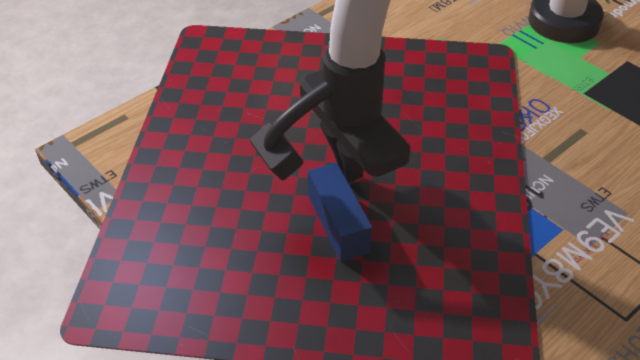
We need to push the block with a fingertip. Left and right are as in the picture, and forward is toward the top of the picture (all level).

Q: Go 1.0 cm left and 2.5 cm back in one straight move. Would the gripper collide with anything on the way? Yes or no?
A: Yes
